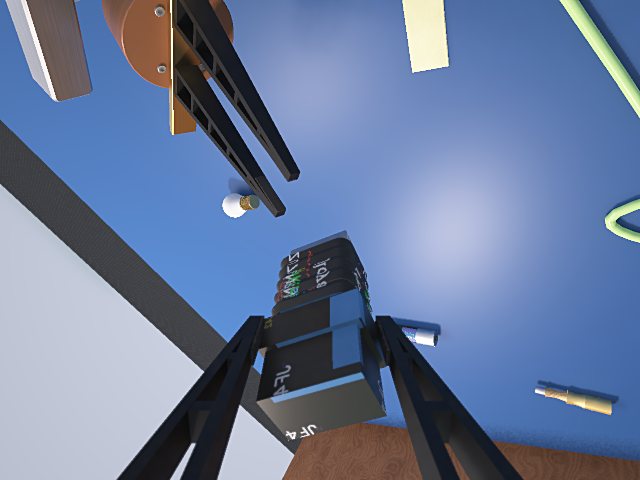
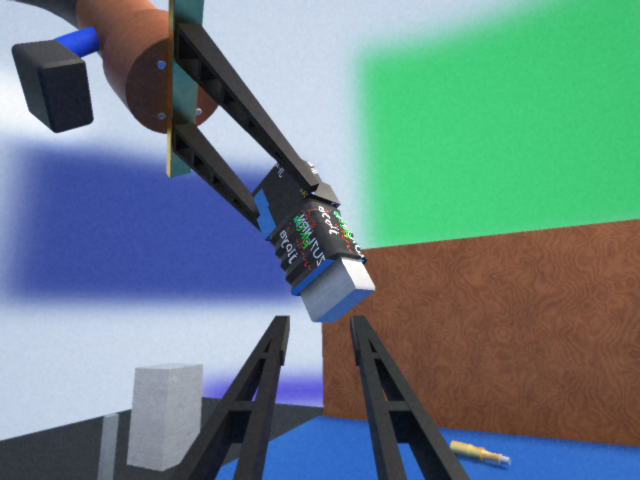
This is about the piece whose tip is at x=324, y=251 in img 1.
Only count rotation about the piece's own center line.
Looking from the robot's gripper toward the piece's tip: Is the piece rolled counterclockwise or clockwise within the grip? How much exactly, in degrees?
counterclockwise, 24°
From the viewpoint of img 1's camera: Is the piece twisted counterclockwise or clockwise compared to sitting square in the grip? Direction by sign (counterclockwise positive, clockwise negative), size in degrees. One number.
24
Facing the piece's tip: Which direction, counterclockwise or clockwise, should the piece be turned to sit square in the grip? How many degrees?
counterclockwise, 24°
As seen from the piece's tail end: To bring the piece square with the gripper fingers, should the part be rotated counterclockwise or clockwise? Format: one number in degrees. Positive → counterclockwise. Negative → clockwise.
-24
